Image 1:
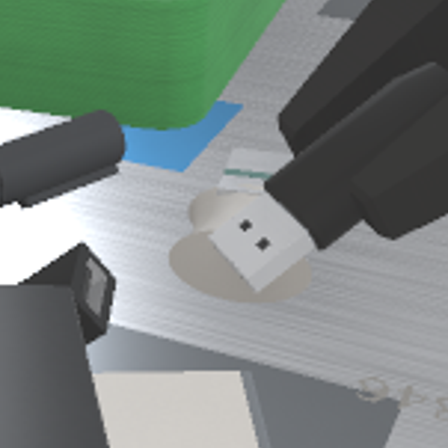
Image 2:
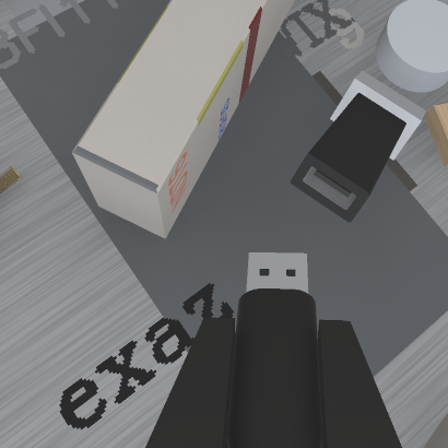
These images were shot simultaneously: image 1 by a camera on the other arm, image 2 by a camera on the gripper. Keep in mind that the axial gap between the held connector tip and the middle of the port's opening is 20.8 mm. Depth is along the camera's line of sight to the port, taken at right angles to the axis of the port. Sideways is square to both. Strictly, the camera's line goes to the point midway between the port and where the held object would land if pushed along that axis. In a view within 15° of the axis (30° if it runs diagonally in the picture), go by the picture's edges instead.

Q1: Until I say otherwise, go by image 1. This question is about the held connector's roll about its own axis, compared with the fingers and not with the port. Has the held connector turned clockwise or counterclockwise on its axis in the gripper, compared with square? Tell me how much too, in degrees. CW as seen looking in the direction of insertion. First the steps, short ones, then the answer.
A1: Across its leading end, its midline runs from (212, 244) to (251, 286)
Square in the fingers, that would run from (212, 244) to (251, 286)
So it's rolled about 0°
Answer: 0°

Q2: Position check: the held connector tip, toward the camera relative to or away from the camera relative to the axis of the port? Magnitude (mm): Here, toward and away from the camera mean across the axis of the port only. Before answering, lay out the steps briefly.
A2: Image 1: leading end at (231, 265), port at (94, 285)
Image 2: leading end at (277, 259), port at (329, 188)
Let g be the gap along the axis, d the offset away from image 1's camera, and s the offset downward in image 1
s ≈ 8.6 mm
In image 1 it looks 20.1 mm out along the axis: 0.91 g + 0.4 d - 0.01 s = 20.1
In image 2 it looks -0.7 mm across the axis (right is positive): 0.92 d - 0.4 s = -0.7
Solving: g = 20.9 mm, d = 3.0 mm
Answer: away, 3.0 mm

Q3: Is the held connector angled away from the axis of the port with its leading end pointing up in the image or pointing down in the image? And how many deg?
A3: down, 7°

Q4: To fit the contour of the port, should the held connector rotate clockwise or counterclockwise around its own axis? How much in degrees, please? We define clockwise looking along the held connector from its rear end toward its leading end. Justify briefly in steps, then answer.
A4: Across its leading end, its midline runs from (212, 244) to (251, 286)
Matched to the port, that would run from (219, 254) to (243, 275)
So it's rolled about 25° counterclockwise
Answer: clockwise, 25°

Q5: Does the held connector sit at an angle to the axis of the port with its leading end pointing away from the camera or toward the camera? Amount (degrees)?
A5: toward, 23°

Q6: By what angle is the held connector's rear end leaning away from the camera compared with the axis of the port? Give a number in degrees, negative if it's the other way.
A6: 23
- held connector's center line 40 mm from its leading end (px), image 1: (430, 107)
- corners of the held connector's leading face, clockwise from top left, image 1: (206, 236), (246, 279), (256, 294), (217, 251)
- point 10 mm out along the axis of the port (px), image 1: (142, 255)
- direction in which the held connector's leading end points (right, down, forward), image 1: [-0.78, 0.62, 0.01]
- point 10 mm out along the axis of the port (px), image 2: (316, 207)
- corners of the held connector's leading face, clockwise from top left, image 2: (248, 251), (307, 252), (306, 267), (249, 266)
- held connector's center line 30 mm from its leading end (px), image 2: (275, 389)
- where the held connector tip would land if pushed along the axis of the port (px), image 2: (308, 214)
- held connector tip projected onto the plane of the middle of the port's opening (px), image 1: (127, 327)
